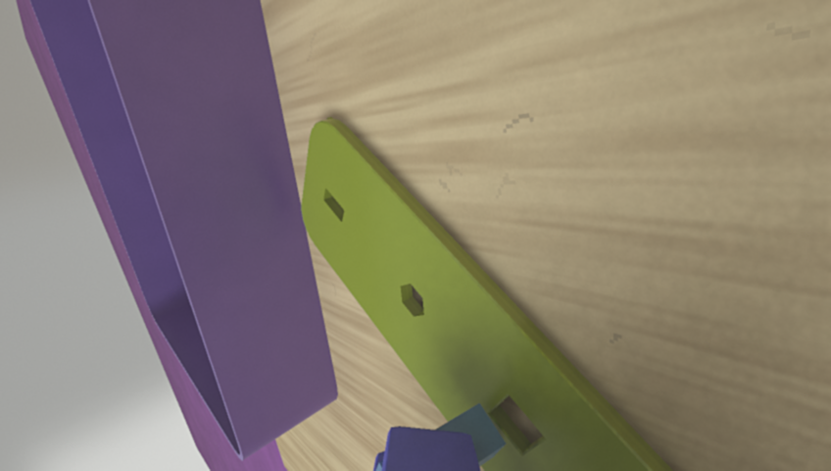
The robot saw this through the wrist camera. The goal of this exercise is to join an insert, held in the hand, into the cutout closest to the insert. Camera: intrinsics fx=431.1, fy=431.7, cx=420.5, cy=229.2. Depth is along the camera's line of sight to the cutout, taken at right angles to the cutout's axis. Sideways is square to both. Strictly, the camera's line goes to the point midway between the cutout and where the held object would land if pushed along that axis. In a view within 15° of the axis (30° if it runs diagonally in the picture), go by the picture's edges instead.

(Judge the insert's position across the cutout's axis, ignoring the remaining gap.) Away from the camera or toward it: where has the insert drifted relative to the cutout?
Away from it
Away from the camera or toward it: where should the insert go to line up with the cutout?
Toward it
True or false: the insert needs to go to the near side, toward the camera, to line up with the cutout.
True
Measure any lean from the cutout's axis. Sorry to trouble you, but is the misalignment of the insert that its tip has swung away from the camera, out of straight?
No
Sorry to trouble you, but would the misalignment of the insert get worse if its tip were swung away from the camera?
No
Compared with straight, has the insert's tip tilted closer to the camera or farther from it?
Closer to the camera.
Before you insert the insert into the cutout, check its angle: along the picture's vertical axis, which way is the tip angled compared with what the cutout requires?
Down
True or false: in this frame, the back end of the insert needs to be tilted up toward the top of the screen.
False
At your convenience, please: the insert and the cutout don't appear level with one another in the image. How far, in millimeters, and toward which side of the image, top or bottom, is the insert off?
Toward the top, 3 mm
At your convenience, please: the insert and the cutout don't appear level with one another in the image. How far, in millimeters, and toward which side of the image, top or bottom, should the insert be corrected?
Toward the bottom, 3 mm
